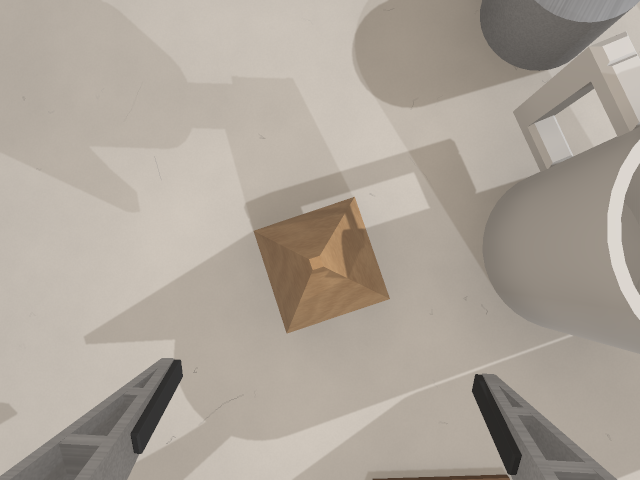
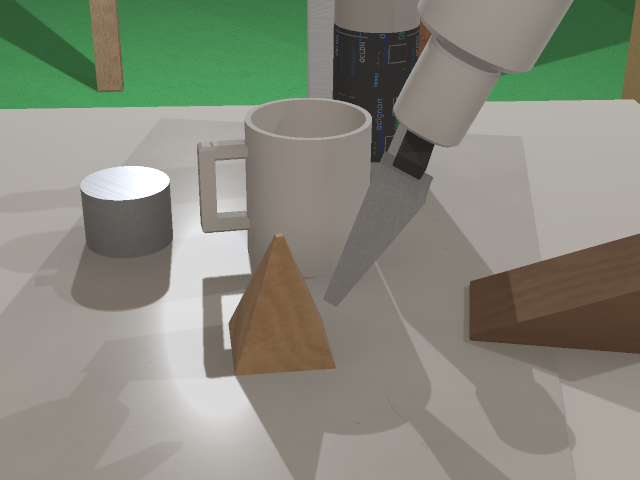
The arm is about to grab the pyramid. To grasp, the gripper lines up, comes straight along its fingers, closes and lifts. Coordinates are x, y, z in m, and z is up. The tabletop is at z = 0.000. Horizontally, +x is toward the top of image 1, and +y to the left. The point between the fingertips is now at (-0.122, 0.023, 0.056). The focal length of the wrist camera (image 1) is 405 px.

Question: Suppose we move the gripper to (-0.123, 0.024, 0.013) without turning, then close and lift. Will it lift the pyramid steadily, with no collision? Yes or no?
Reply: No
